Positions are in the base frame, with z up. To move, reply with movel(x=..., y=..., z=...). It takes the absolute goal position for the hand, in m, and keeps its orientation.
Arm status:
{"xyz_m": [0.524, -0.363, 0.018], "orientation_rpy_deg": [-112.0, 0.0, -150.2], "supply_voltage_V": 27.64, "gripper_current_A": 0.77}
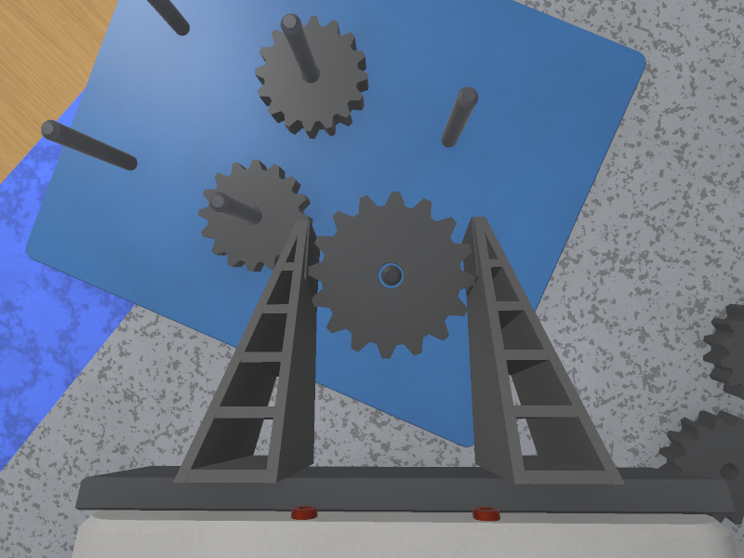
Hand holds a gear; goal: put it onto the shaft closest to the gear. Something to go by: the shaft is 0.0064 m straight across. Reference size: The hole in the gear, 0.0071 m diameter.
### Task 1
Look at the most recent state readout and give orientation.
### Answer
[-112.0, 0.0, -150.2]

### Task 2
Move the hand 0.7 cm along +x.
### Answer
movel(x=0.531, y=-0.363, z=0.018)
